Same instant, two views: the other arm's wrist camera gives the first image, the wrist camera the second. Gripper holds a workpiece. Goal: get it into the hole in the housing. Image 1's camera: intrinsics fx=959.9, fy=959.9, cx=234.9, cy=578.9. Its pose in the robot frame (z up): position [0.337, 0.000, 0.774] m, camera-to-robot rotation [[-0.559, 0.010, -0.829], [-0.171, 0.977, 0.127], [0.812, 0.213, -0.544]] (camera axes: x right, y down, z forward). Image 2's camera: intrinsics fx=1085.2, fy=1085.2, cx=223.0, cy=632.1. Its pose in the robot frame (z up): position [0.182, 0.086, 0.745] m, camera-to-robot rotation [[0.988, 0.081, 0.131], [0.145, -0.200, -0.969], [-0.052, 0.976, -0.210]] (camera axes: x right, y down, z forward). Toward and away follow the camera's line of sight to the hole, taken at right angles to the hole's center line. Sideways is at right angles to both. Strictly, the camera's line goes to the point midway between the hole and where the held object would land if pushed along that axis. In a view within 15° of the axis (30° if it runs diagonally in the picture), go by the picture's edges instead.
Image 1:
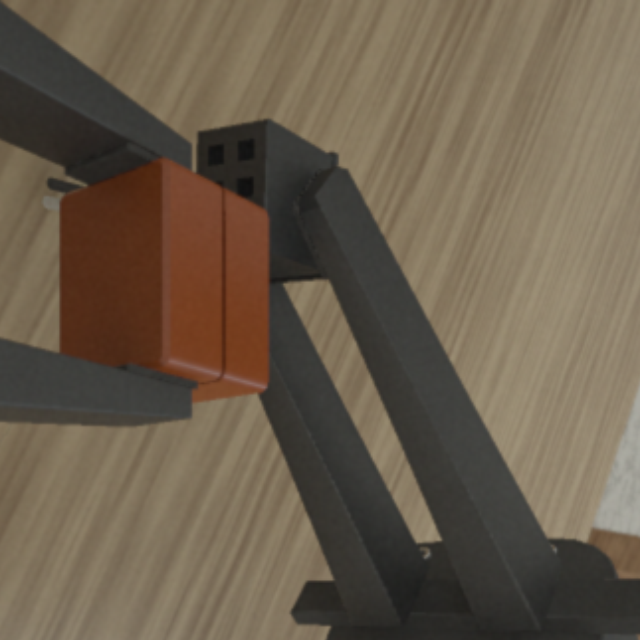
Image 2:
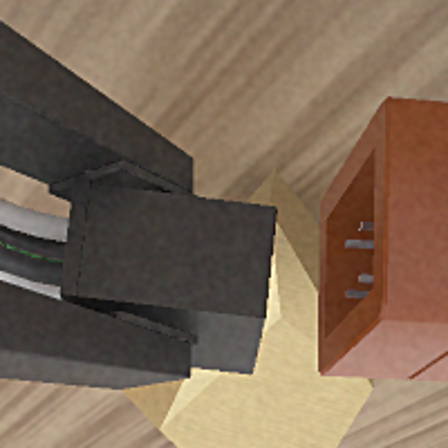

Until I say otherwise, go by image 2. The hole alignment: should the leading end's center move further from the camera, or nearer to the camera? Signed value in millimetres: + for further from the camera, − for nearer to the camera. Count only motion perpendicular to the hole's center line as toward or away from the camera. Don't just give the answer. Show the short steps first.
Image 2: leading end at (264, 296), hole at (347, 251)
Image 1: leading end at (229, 189), hole at (213, 312)
Let g be the gap along the axis, d the offset away from image 2's camera, and s the offset downward in image 2
s ≈ 5.9 mm
In image 2 it looks 10.4 mm out along the axis: 0.97 g + 0.24 d - 0.01 s = 10.4
In image 1 it looks -19.8 mm across the axis (down is positive): -0.74 d - 0.67 s = -19.8
Solving: g = 5.5 mm, d = 21.4 mm
Answer: -21.4
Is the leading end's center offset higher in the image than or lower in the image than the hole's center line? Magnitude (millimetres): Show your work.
Leading end at (264, 296), hole at (347, 251)
Gap along the axis ≈ 5.5 mm
Pushed straight in, it lands at (304, 298)
Its miss has a component of 50.0 px toward the bottom of the picture
Scale that way ≈ 8.52 px/mm
Offset = 50.0 / 8.52 = 5.9 mm
Answer: 5.9 mm lower
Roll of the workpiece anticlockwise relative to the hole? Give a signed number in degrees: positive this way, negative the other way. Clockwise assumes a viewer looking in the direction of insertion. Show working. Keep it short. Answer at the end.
Across its leading end, its midline runs from (259, 349) to (270, 244)
Matched to the hole, that would run from (258, 350) to (270, 242)
So it's rolled about 6° anticlockwise
Answer: 6
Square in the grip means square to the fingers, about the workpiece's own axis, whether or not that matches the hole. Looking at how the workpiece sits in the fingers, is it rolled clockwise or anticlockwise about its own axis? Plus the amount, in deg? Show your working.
Across its leading end, its midline runs from (259, 349) to (270, 244)
Square in the fingers, that would run from (258, 350) to (270, 242)
So it's rolled about 6° anticlockwise
Answer: 6° anticlockwise
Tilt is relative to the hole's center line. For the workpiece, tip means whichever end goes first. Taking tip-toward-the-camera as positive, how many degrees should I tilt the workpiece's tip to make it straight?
-8 degrees
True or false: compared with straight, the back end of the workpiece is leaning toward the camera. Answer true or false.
false
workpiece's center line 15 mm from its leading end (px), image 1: (274, 209)
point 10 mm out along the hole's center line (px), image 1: (250, 325)
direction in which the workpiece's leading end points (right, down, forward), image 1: [-0.53, 0.10, -0.84]
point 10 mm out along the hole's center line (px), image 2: (261, 245)
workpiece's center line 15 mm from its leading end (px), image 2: (152, 282)
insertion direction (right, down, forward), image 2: [0.99, 0.01, 0.15]
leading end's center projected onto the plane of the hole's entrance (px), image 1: (209, 179)
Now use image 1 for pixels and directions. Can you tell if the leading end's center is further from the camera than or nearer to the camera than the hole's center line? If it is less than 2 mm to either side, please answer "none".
further
